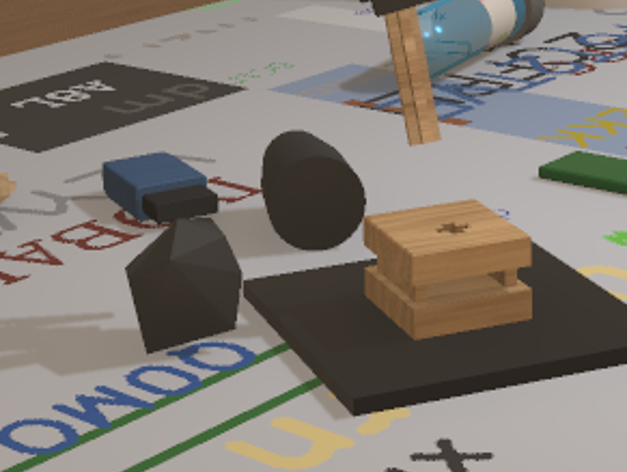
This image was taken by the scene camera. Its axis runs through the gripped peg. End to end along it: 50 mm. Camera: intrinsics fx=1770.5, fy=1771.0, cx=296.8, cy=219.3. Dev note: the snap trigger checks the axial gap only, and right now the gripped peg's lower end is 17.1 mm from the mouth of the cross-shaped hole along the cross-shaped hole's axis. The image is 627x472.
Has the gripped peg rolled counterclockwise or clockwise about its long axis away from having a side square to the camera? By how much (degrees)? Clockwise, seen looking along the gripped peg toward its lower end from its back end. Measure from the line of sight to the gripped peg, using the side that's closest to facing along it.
Unclear from this view: somewhere between 3.0° clockwise and 30.0° counterclockwise. A closer look or another angle would help.
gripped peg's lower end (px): (425, 143)
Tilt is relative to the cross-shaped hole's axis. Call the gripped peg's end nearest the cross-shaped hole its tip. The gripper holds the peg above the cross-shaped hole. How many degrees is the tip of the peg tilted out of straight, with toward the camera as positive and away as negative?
+14.3°
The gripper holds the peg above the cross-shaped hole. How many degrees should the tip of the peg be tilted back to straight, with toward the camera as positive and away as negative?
-14.3°
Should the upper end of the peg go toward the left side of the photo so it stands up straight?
No
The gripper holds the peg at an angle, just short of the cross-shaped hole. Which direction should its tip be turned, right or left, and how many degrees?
Left, 9.4 degrees
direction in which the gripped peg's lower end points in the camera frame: [0.19, 0.98, 0.06]
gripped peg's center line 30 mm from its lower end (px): (401, 18)
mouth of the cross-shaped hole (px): (452, 227)
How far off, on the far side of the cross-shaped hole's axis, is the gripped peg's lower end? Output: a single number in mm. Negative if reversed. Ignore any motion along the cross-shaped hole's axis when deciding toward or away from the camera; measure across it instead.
+13
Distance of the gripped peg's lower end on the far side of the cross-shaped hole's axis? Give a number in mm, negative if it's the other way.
+13
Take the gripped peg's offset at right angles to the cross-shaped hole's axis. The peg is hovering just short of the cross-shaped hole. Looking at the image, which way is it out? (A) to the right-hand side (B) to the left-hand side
B
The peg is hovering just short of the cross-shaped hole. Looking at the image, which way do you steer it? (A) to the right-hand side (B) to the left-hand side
A
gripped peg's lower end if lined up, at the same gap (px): (450, 157)
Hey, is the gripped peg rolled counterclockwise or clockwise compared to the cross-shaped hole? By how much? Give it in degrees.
Can't tell exactly from this view: somewhere between 21.0° clockwise and 12.0° counterclockwise. I'd look again from closer, or from another side.
